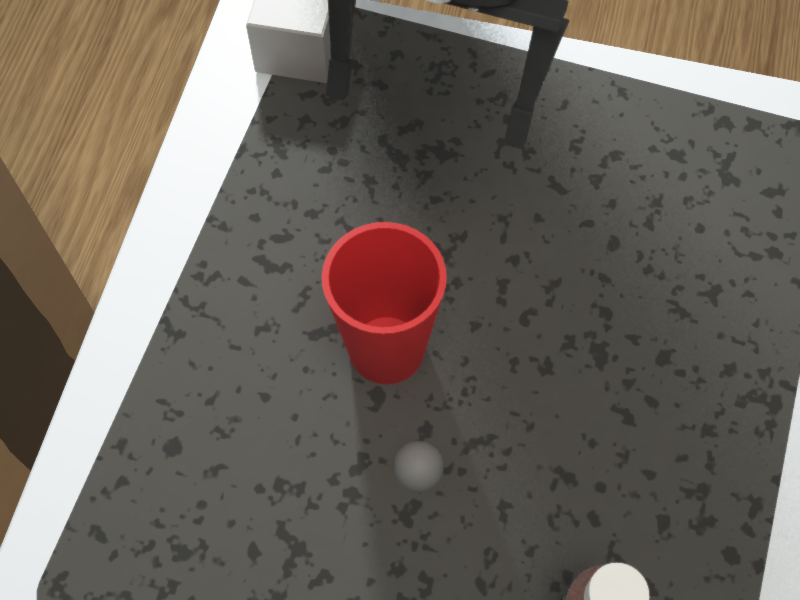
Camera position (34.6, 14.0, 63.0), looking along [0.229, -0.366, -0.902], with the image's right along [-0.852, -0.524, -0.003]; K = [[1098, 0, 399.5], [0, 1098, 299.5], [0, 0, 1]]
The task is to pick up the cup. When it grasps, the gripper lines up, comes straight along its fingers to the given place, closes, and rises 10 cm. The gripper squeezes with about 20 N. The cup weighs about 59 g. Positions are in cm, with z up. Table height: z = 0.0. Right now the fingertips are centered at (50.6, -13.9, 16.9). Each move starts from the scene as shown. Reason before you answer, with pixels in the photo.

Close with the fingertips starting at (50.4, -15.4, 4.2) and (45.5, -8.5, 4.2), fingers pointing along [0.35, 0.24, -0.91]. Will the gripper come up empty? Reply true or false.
Open fingertips: (436, 223) and (447, 348)
Their height above the table: 4.2 cm
Way in: clear.
Between the pads: nothing. They close 0.5 cm to the side of it.
Answer: true

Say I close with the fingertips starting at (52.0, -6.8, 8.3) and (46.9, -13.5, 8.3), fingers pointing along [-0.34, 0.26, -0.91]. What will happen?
Open fingertips: (334, 287) and (474, 239)
Their height above the table: 8.3 cm
Way in: a finger hits the cup at (326, 260).
Answer: A finger hits the cup on the way in.

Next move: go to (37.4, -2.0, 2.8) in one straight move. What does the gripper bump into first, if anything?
Path of the gripper's tip: (424, 119) to (513, 522)
Height above the table: 16.9 cm to 2.8 cm
After 12.5 cm, a finger hits the cup at (397, 330).
Answer: The cup

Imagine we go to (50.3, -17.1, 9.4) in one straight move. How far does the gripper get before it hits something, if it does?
Path of the gripper's tip: (424, 119) to (455, 156)
Height above the table: 16.9 cm to 9.4 cm
Nothing is in the way.
Answer: All the way
